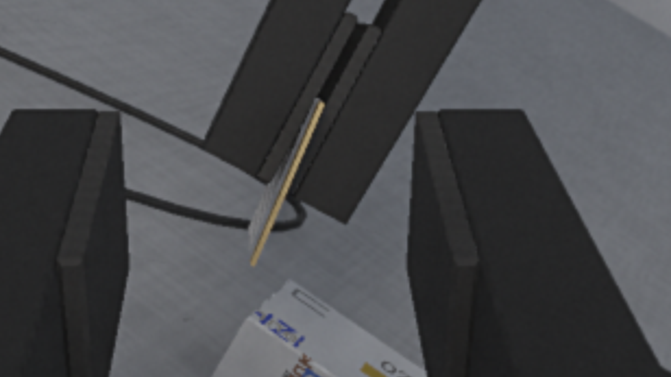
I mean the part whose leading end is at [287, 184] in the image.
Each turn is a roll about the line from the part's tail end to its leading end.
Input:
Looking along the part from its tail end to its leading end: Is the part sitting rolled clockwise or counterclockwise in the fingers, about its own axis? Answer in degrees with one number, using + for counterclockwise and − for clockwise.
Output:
-5.1

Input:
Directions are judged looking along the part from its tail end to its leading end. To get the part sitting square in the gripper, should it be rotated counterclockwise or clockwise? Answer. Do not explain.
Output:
Counterclockwise

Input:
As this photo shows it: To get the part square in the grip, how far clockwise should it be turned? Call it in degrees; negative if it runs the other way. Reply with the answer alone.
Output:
5.1

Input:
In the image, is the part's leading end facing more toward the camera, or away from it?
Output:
Toward
